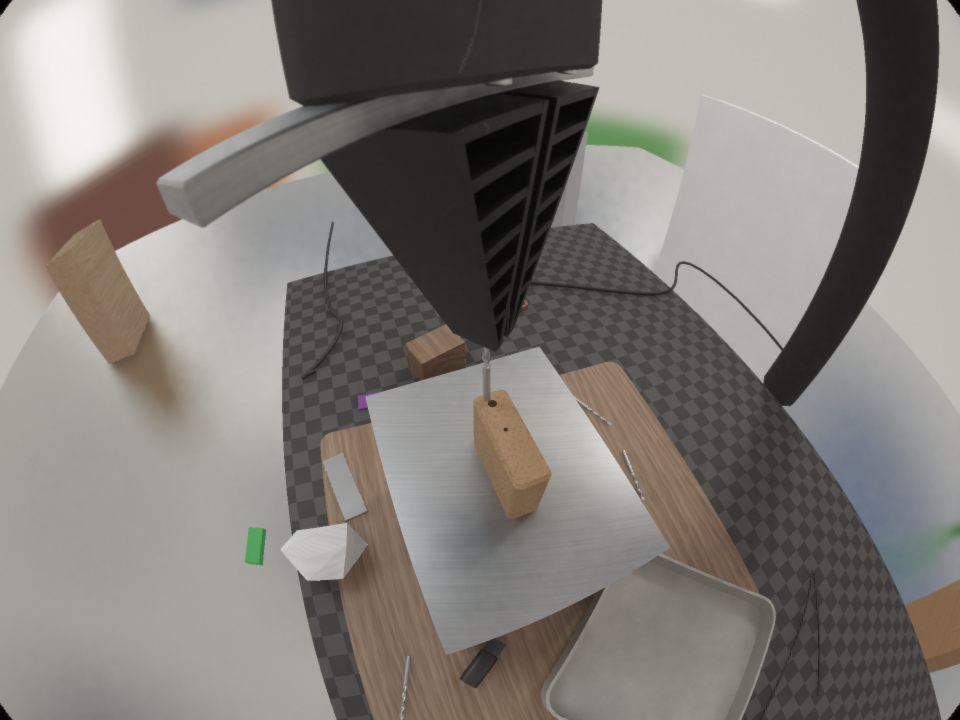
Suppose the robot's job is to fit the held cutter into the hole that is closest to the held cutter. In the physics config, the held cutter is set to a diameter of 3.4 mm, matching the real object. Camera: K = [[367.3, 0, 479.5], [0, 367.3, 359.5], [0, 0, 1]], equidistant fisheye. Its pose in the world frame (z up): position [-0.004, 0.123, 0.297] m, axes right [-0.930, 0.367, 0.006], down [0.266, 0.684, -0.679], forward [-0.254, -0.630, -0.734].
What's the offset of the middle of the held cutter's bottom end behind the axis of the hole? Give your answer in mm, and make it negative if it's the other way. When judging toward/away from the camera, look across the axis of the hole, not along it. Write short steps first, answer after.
Bottom at (486, 398), hole at (492, 403)
Gap along the axis ≈ 1.4 mm
Pushed straight in, it lands at (486, 400)
Its miss has a component of 2.7 px away from the viewer
Scale that way ≈ 1.8 px/mm
Offset = 2.7 / 1.8 = 1.5 mm
So: 1.5

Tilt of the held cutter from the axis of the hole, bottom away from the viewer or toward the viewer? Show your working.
Bottom at (486, 398)
30 mm back along its center line: (486, 355)
If it were straight, that would be at (488, 352)
The difference has a component of 3.3 px toward the viewer
At about 1.88 px/mm, that's 3.3 / 1.88 = 1.8 mm
Its back end leans asin(1.8 / 30) = 3° that way, so its bottom points away from the viewer
So: away

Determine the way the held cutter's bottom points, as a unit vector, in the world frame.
[-0.05, -0.04, -1.00]

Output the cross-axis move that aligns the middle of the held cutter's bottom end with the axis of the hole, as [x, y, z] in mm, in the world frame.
[-1.8, 2.5, 0.0]

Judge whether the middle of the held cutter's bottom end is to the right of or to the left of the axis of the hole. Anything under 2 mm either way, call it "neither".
left

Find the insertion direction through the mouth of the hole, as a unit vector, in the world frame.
[0.00, 0.00, -1.00]

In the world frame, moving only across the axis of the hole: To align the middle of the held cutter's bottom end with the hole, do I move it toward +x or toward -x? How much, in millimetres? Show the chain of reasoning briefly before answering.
Move to the right ≈ 2.6 mm, along [-0.91, 0.42, 0.00]
Move away from the viewer ≈ -1.5 mm, along [-0.42, -0.91, 0.00]
x: 2.6 × -0.91 + -1.5 × -0.42 = -1.7 mm
So: -x, 1.7 mm
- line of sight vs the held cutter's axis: 33°
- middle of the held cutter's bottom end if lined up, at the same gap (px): (492, 401)
